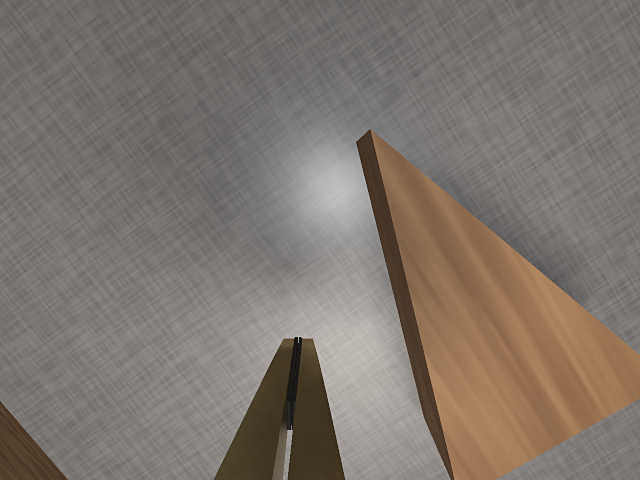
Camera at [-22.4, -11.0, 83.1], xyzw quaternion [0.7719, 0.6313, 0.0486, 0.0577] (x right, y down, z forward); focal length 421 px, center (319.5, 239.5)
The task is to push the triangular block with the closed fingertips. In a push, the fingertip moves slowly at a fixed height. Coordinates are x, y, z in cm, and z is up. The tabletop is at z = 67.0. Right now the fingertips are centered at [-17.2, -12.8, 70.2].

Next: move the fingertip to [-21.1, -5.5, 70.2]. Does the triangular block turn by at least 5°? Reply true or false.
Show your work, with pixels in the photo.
The push goes from [298, 348] to [508, 181].
In the photo, it goes mostly right.
The center of mass is at [475, 319]. Projected to the push's height, it's at [486, 329].
The push's line passes above the center of mass.
Pushing right, above the center of mass, turns it clockwise.
Answer: true

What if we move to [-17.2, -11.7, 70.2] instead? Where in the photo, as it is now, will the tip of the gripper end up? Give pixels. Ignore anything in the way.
[331, 342]
